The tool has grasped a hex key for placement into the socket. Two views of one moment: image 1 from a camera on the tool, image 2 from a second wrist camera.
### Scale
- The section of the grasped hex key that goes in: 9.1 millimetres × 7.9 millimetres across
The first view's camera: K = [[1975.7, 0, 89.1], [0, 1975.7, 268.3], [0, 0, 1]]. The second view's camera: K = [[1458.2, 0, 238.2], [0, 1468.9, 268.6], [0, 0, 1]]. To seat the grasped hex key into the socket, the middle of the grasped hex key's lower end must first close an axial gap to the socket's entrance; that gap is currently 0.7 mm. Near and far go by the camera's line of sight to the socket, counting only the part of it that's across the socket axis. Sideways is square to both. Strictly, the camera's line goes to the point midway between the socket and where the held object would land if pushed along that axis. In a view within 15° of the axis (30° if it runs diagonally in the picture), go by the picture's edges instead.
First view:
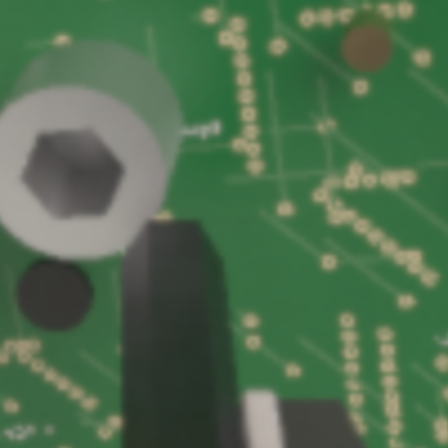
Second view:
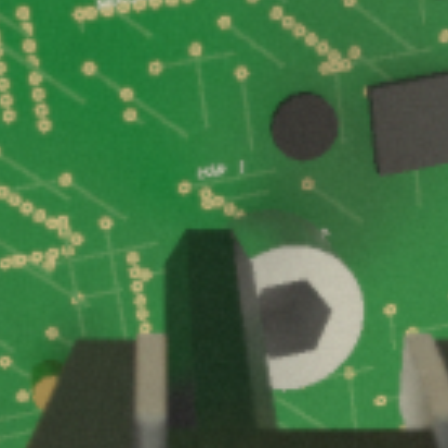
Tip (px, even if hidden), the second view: (208, 262)
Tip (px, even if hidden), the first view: (171, 258)
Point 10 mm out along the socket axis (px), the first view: (52, 222)
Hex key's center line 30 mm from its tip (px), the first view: (181, 426)
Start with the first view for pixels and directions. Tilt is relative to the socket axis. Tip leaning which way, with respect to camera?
Away from the camera.
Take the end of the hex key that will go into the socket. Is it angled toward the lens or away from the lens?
Away from the lens
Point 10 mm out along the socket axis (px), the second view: (312, 358)
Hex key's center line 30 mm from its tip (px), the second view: (219, 399)
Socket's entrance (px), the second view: (289, 319)
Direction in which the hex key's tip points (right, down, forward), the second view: [-0.05, -0.38, 0.92]
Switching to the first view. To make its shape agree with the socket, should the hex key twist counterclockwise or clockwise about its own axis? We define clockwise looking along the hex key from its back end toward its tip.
Counterclockwise
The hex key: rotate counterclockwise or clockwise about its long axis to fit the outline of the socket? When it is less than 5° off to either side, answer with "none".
Counterclockwise
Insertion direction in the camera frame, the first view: [0.16, -0.44, 0.88]
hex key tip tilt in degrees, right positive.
-8
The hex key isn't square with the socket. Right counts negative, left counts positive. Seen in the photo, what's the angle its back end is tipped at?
-8°
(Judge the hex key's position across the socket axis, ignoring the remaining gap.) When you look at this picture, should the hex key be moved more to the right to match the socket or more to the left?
left
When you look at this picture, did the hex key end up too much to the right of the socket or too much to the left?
right
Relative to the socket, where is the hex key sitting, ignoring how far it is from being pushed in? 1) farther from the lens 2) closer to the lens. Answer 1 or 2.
1
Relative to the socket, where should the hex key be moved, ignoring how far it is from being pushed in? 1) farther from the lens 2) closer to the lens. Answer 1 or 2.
2
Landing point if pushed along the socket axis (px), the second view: (206, 260)
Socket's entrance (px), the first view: (72, 174)
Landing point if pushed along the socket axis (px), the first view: (172, 255)
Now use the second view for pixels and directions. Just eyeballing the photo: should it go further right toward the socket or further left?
It should go further right.
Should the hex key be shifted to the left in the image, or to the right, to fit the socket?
It should be shifted to the right.
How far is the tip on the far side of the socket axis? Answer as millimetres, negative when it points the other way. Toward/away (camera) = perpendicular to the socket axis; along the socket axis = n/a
-10.5
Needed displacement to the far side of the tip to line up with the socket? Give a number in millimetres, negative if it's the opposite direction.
10.5
